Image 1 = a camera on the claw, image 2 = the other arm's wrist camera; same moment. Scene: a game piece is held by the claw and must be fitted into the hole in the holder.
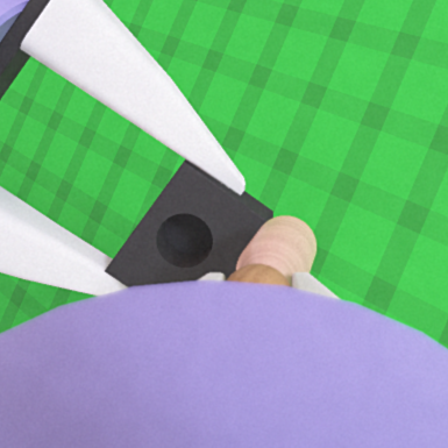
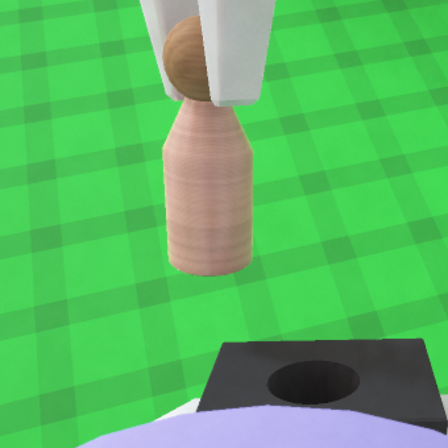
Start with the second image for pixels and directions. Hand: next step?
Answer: Swing the game piece's rear end 3.6° left and 8.4° away from the camera, pivoting on its leading end. Shift the game piece 22.4 mm right and 30.7 mm toward the camera. Then guide it straight in.
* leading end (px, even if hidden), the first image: [286, 245]
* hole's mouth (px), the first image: [184, 240]
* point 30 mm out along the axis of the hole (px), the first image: [168, 268]
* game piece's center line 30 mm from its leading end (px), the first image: [270, 275]
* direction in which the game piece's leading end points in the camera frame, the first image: [0.14, -0.14, 0.98]
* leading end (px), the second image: [211, 258]
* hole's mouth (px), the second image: [313, 381]
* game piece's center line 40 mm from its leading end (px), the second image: [207, 99]
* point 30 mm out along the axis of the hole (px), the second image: [309, 253]
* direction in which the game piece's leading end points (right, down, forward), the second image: [-0.08, 0.89, 0.45]
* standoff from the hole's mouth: 20.7 mm
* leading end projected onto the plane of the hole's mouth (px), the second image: [217, 333]
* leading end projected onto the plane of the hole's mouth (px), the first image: [286, 228]
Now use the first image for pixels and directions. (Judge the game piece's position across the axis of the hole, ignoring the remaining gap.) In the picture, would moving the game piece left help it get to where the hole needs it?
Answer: Yes
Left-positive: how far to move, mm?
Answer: 34.9 mm
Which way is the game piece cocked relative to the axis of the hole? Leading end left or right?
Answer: right
